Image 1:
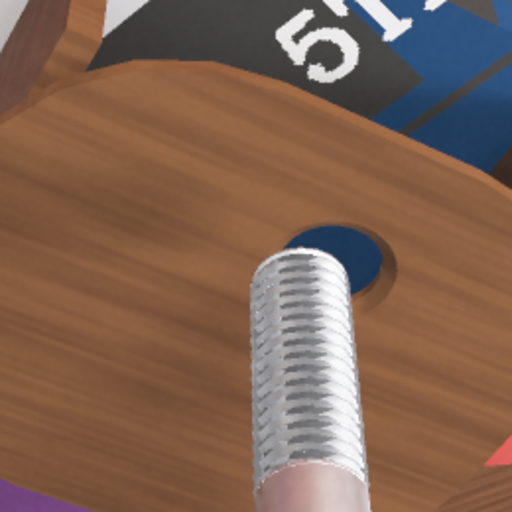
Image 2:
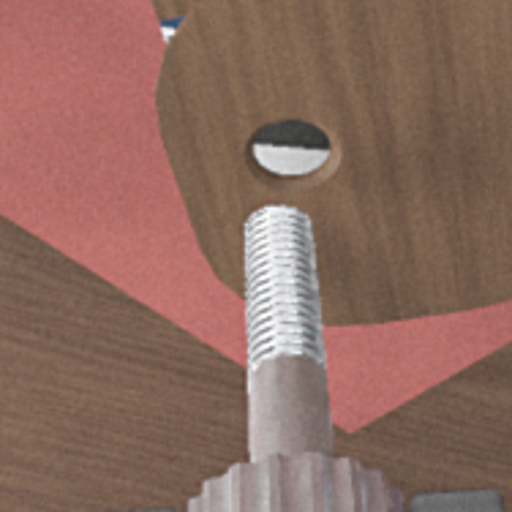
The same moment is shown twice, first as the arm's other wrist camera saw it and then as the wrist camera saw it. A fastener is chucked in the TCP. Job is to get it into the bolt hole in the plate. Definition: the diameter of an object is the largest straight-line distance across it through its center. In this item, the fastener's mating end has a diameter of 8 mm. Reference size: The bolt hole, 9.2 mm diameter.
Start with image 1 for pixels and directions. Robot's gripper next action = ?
Move the fastener 2.6 mm to the right and 5.2 mm away from the viewer. Then push it straight in.
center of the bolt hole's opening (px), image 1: x=330, y=272
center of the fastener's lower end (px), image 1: x=299, y=281
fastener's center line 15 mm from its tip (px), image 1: x=307, y=428
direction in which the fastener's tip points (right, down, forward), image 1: [-0.03, -0.57, 0.82]
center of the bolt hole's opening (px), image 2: x=292, y=154
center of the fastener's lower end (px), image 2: x=278, y=228
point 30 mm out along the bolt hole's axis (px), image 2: x=304, y=365
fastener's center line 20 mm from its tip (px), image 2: x=287, y=370
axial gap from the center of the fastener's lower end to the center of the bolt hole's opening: 6.5 mm
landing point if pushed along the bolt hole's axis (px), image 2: x=277, y=189
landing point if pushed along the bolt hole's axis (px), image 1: x=296, y=228
